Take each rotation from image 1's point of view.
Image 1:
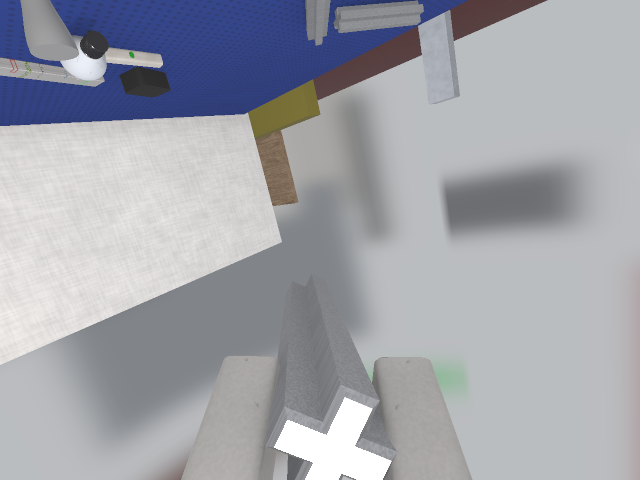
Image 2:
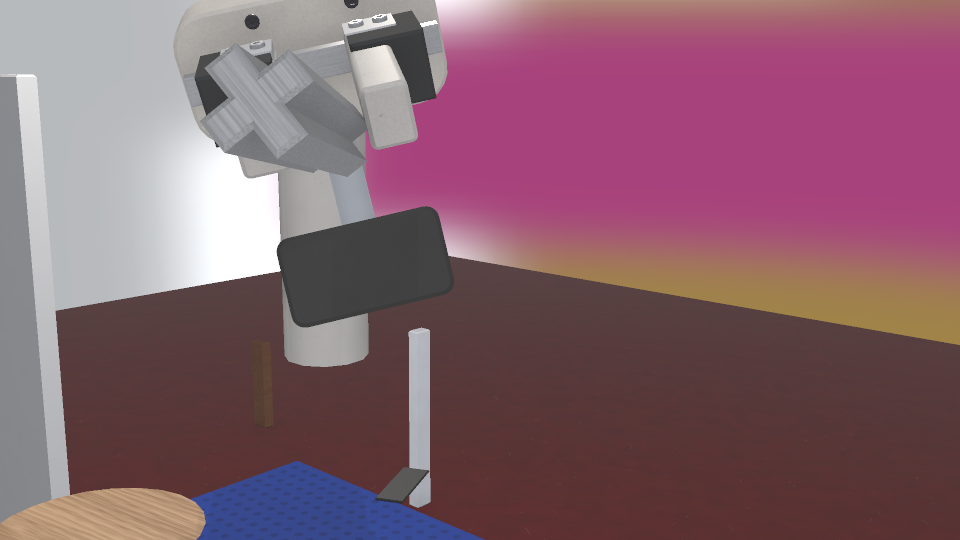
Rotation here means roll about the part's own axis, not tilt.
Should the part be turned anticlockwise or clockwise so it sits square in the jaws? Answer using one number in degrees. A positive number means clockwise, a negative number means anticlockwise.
-25
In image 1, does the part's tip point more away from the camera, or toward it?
away
